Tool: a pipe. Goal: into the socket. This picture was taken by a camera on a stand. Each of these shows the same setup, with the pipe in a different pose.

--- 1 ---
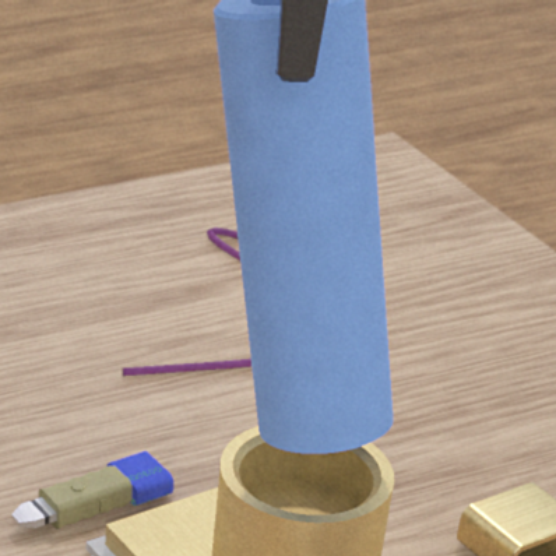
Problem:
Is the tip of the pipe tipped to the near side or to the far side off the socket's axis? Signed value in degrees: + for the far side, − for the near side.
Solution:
-8

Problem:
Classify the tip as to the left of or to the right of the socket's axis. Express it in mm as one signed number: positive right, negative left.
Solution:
3

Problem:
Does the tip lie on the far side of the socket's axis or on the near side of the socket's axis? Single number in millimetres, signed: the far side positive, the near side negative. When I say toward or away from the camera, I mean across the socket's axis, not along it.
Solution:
6

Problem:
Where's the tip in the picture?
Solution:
x=325, y=423

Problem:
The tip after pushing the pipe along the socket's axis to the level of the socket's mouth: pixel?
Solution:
x=320, y=460

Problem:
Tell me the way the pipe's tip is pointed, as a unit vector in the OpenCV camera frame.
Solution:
[0.15, 0.88, 0.45]

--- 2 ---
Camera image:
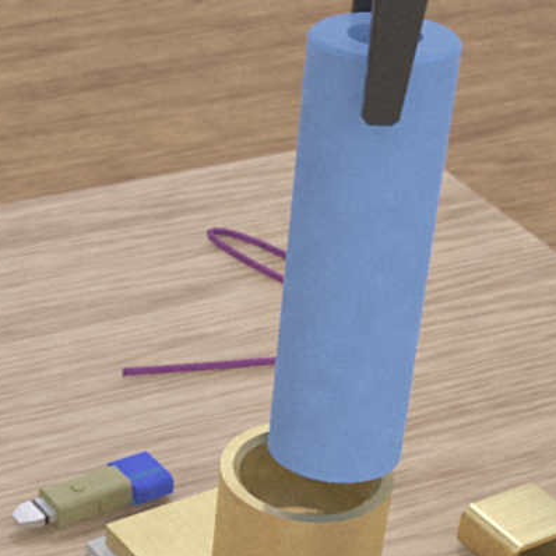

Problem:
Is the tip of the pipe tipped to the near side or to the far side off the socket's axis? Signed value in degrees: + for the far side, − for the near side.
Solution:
-4

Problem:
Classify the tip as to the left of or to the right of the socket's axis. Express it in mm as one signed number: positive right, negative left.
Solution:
7

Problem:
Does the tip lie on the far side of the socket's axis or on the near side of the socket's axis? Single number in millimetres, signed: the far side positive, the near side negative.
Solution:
5

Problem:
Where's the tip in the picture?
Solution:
x=334, y=447

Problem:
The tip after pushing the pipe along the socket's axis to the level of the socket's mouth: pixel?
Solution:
x=331, y=462

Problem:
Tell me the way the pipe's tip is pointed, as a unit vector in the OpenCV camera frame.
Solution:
[-0.02, 0.84, 0.54]

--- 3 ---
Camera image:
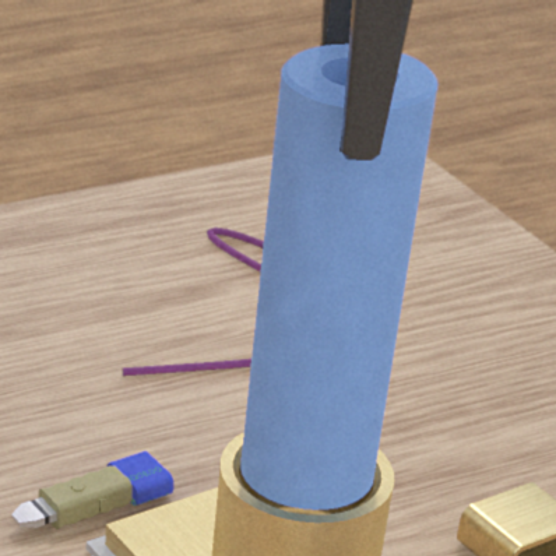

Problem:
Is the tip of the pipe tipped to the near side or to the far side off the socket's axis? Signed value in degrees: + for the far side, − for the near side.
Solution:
0

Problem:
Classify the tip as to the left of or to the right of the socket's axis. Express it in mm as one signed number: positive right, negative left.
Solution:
0

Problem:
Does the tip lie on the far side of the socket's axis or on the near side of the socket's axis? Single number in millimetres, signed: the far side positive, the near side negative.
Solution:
0

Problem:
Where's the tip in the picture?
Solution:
x=307, y=469

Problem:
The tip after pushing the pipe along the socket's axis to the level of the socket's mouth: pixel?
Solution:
x=306, y=469

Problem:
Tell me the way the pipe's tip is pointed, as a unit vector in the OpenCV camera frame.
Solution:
[-0.02, 0.80, 0.60]

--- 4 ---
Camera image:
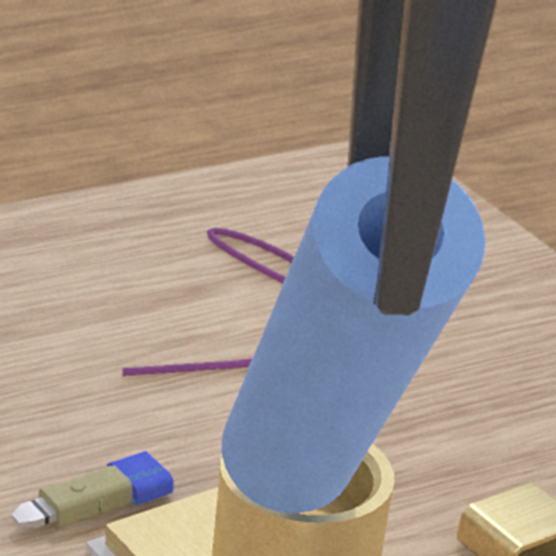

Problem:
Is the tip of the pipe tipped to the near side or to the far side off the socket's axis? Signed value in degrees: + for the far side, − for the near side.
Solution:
30

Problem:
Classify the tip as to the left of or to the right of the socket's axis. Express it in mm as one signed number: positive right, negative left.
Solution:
-6

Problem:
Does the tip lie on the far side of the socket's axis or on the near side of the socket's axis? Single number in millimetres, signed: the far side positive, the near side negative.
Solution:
-6

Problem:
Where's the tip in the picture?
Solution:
x=288, y=450

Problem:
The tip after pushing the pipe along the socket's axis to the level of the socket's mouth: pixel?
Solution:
x=284, y=479

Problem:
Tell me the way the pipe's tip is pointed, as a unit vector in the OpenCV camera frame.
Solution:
[-0.09, 0.37, 0.92]

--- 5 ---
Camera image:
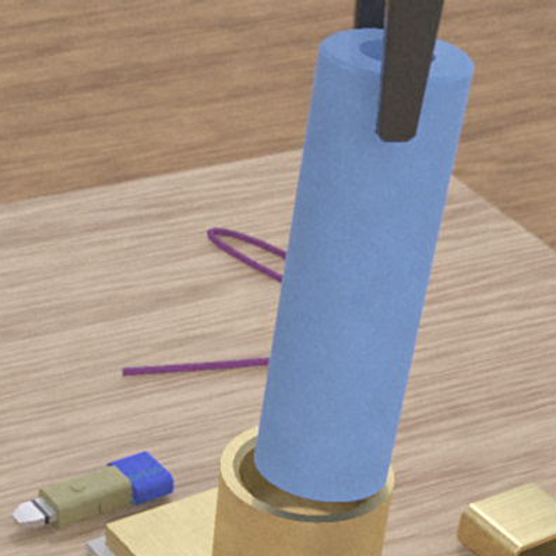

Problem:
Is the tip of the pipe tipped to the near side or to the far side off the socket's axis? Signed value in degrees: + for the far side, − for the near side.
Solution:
-5

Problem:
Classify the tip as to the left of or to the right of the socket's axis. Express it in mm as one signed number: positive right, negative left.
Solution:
4

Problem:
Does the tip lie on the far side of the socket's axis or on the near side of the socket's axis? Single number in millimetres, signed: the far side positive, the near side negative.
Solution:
-2

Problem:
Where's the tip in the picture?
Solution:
x=320, y=465

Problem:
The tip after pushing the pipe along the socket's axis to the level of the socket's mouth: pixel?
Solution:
x=319, y=475

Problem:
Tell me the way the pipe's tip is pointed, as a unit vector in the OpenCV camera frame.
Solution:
[-0.08, 0.84, 0.54]

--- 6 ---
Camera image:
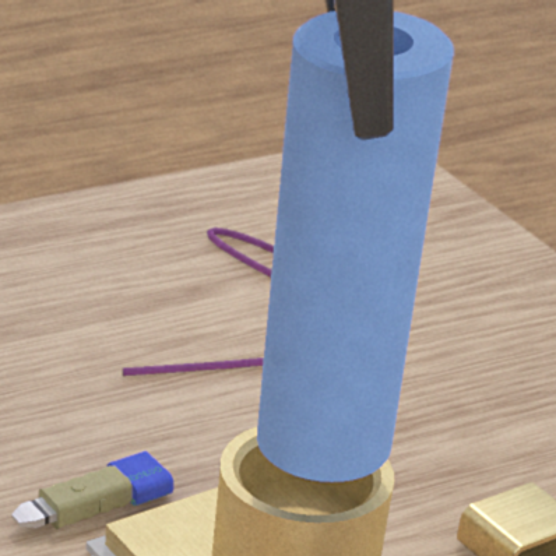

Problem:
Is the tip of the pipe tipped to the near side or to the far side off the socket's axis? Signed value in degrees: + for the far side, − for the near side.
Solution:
3

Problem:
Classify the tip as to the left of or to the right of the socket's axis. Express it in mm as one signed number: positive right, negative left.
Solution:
4

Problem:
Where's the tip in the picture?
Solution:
x=323, y=439

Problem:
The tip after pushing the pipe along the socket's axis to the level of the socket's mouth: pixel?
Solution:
x=319, y=470

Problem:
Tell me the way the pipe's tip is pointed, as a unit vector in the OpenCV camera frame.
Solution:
[0.00, 0.77, 0.64]

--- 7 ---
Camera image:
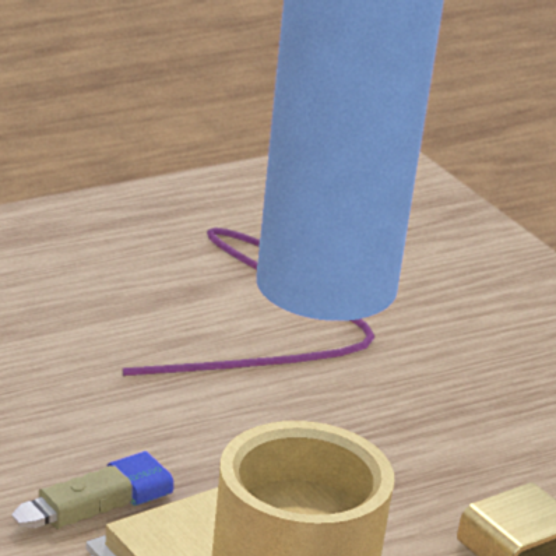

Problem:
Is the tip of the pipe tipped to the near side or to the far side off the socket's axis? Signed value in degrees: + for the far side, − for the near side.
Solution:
1

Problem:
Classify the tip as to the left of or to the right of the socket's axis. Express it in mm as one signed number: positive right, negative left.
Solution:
-1

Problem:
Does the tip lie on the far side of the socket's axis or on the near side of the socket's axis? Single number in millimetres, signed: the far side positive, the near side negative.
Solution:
7

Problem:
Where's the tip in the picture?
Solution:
x=326, y=283

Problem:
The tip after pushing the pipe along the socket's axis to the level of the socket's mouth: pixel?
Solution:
x=304, y=454

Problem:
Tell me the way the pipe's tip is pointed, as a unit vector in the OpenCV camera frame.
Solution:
[-0.02, 0.79, 0.61]

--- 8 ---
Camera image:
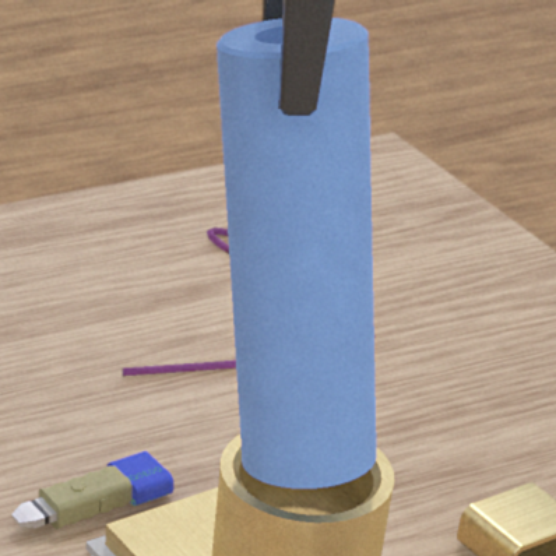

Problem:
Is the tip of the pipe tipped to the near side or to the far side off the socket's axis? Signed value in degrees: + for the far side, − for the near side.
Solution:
-8

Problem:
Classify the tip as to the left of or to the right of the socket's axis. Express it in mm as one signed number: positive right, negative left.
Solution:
0

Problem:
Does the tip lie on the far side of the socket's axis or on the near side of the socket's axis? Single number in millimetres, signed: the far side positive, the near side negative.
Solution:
0

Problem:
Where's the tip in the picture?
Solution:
x=308, y=457

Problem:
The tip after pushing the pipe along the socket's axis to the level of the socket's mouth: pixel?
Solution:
x=307, y=469

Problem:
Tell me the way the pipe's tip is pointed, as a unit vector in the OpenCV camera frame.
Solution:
[0.10, 0.88, 0.47]
